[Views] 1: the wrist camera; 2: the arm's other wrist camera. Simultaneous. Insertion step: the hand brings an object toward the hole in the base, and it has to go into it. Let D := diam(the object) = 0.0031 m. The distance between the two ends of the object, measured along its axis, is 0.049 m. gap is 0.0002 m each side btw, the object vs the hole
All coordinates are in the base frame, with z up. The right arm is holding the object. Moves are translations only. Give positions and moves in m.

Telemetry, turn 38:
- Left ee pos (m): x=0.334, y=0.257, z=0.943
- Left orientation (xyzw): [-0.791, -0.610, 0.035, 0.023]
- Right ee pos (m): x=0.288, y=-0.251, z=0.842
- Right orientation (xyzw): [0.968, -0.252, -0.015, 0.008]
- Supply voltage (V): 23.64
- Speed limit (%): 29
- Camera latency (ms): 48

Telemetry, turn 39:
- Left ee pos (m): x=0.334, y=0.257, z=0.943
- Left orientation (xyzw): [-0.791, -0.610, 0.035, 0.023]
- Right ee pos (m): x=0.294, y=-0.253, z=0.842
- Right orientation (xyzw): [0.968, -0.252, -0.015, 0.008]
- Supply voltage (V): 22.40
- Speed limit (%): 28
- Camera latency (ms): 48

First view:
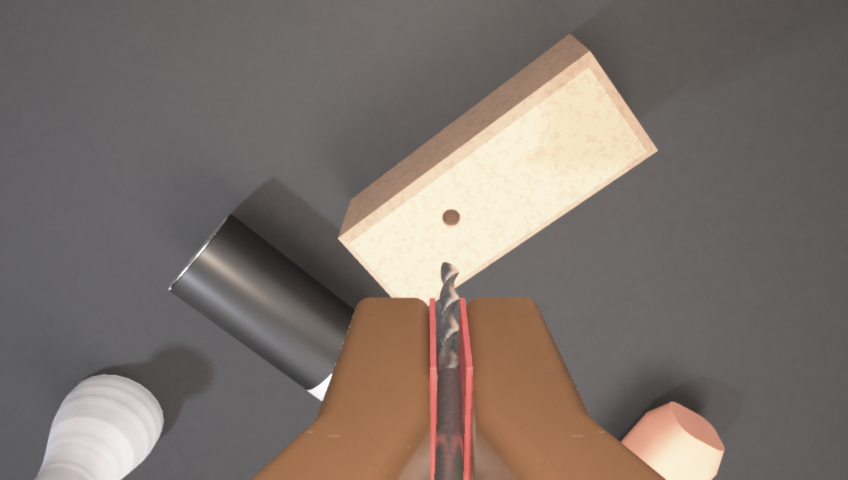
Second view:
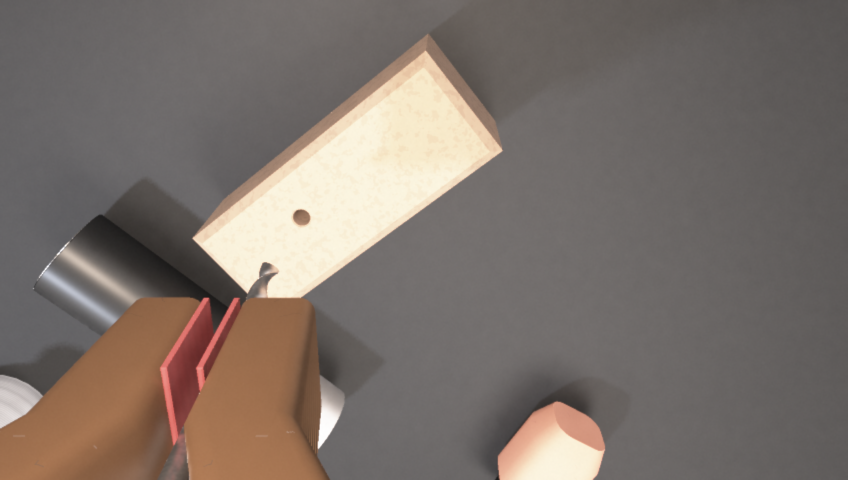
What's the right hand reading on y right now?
-0.253
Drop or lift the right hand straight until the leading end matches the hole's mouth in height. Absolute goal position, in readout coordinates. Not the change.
x=0.294, y=-0.253, z=0.819
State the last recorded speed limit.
28%
